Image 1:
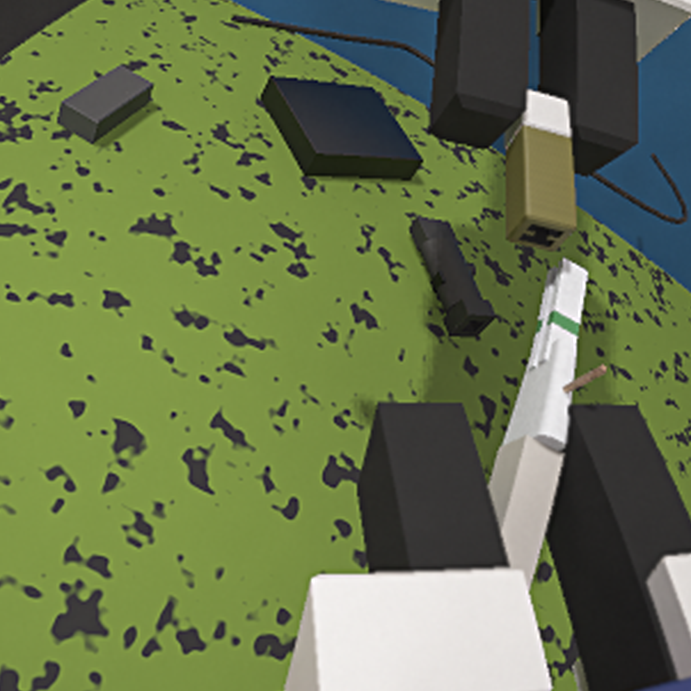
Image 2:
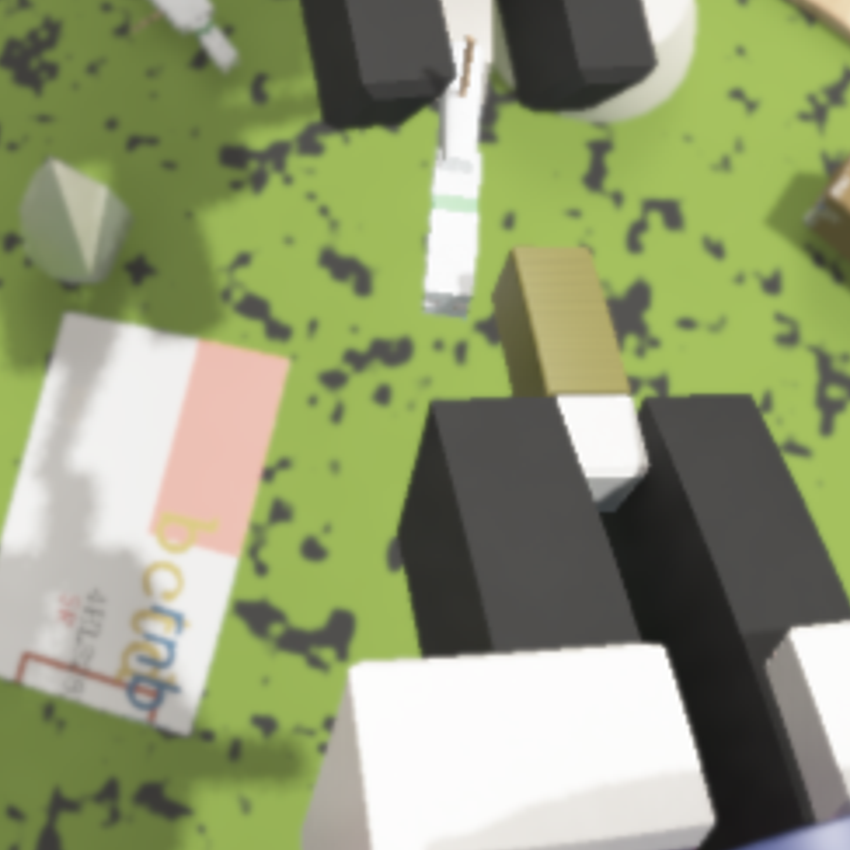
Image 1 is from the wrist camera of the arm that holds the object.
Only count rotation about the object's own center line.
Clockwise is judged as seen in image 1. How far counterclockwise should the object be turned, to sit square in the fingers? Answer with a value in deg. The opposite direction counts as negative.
9
